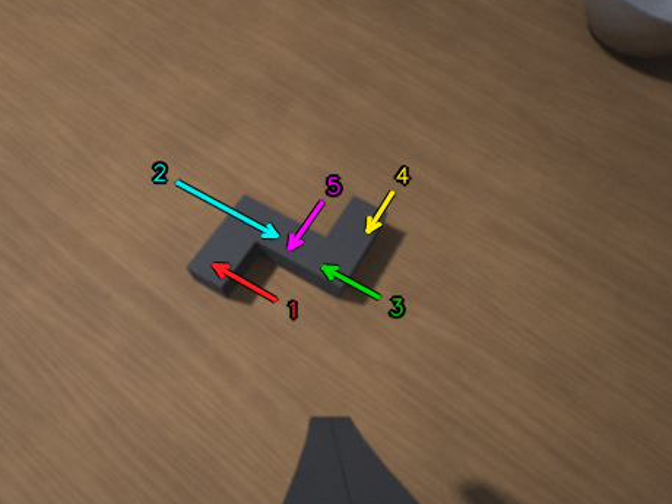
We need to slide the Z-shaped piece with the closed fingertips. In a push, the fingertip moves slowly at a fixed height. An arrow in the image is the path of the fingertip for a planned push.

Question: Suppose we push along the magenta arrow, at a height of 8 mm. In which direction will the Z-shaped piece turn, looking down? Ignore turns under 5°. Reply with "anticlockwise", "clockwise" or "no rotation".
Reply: no rotation
